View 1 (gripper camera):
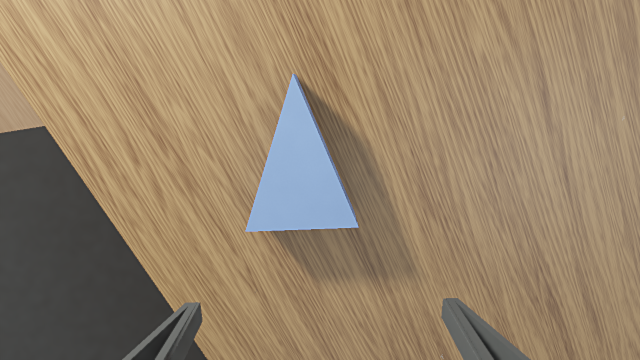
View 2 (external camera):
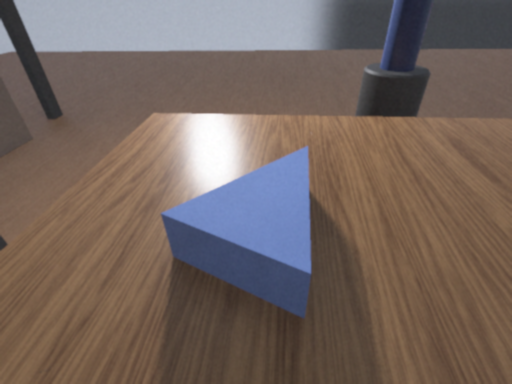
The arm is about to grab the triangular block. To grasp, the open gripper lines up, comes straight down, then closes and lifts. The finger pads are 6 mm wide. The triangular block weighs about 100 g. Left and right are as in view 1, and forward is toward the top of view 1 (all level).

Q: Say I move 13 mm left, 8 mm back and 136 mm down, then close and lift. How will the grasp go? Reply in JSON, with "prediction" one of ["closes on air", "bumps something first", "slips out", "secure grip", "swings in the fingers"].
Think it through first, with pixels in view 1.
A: Open fingertips: [249, 191] and [352, 190]
Their height above the table: 17 mm
Way in: clear.
The fingers overlap it by 13 mm from their tips.
Width at the pads: 60 mm
Once gripped, the pads press on it about 20° from head-on.
Weight: about 100 g
Center of mass: [300, 175], 10 mm horizontally from the middle of where it's gripped
The pads can hold that.
Answer: {"prediction": "secure grip"}
